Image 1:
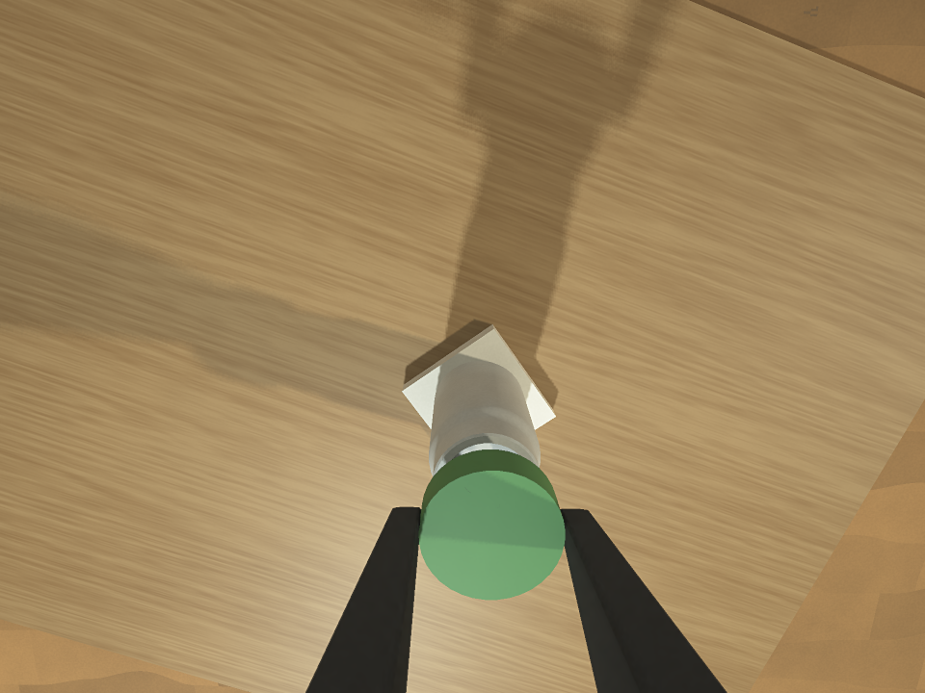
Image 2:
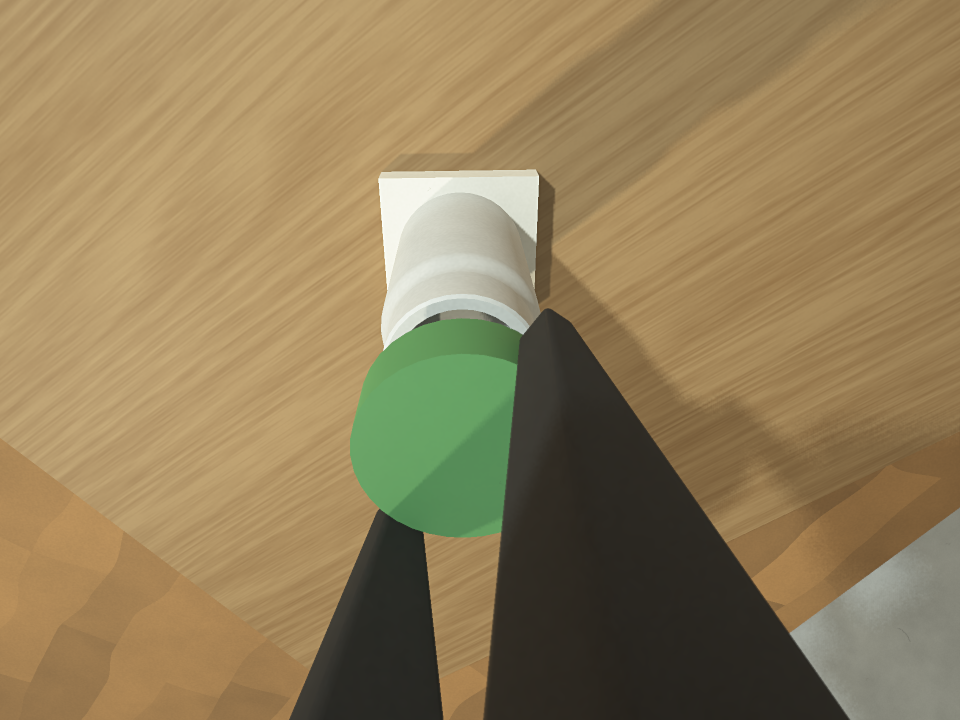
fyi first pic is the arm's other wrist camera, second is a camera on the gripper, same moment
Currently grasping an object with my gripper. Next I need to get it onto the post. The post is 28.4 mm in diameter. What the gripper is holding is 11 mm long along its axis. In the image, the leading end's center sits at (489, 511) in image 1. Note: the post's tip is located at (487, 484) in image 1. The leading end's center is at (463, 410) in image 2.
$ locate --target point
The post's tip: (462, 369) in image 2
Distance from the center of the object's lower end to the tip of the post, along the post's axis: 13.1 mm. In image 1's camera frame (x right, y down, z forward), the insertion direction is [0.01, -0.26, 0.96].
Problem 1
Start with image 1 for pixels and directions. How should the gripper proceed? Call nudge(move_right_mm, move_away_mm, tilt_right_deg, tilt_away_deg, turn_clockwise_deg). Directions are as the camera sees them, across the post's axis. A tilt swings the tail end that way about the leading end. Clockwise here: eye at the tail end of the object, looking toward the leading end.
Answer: nudge(0.1, 0.0, 0, 0, 0)

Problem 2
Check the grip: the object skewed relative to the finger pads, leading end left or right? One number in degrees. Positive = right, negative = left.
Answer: 0
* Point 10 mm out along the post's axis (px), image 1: (489, 504)
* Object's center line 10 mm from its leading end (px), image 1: (491, 534)
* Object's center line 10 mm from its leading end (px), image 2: (463, 448)
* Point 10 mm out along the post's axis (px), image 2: (462, 400)
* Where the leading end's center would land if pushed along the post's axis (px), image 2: (462, 369)
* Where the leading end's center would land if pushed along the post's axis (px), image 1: (486, 484)

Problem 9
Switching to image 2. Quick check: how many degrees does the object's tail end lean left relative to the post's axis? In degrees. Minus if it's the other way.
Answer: 0

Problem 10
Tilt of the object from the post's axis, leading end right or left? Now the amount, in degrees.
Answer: 0 deg
